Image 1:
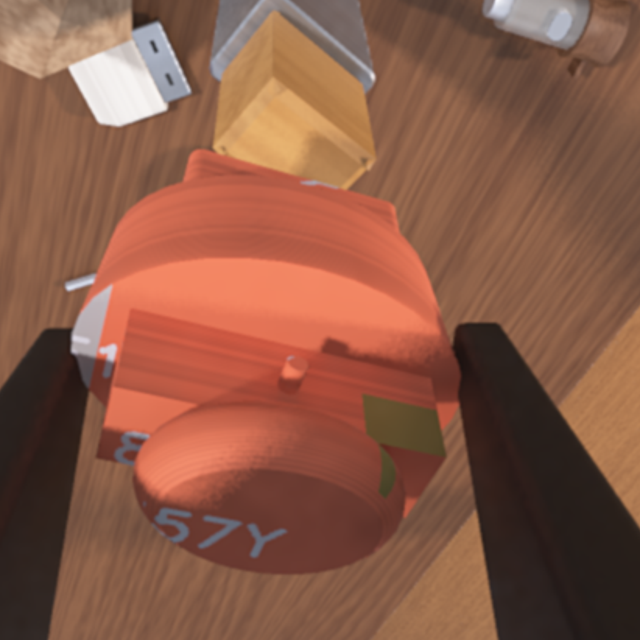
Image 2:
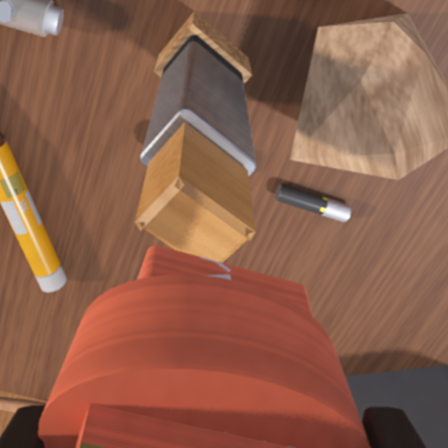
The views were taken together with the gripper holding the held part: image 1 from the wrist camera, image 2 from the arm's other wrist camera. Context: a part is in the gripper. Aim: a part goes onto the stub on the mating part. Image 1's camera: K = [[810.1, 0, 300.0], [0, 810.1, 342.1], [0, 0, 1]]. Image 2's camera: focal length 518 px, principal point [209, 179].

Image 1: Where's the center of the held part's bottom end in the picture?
[273, 241]
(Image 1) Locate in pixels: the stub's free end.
[295, 158]
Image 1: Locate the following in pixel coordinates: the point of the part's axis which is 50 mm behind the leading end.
[271, 494]
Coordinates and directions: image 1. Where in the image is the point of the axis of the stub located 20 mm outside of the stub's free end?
[297, 218]
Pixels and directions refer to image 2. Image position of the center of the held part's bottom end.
[210, 310]
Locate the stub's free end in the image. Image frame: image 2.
[195, 231]
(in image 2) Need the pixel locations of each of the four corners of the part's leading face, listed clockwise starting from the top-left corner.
[150, 242], [308, 285], [262, 368], [118, 333]
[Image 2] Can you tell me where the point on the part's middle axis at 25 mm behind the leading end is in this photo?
[210, 420]
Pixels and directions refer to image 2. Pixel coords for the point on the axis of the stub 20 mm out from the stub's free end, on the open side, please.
[192, 285]
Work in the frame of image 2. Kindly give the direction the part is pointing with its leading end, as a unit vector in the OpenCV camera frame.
[0.00, -0.49, 0.87]
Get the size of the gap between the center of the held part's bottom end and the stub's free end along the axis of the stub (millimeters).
27 mm
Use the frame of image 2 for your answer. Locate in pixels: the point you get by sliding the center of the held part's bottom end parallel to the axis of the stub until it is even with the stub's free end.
[210, 233]
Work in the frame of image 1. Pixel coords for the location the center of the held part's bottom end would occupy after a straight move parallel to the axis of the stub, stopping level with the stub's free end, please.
[274, 157]
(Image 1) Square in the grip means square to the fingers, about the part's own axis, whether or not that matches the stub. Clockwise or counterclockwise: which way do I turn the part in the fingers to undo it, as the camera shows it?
counterclockwise
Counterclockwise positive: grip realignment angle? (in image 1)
+18°
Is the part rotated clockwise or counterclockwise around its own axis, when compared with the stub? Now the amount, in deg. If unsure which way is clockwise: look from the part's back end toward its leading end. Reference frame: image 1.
counterclockwise, 22°
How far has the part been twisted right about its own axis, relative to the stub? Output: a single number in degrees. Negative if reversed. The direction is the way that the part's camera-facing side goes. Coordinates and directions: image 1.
-22
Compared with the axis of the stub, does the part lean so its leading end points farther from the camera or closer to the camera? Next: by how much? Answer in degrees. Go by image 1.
0°
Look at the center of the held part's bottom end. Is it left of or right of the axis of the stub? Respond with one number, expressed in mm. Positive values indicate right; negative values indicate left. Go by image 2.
4
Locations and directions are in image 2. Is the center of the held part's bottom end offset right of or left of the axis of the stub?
right
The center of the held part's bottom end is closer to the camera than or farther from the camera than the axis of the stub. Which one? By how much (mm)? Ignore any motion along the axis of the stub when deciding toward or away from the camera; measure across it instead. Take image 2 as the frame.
0 mm
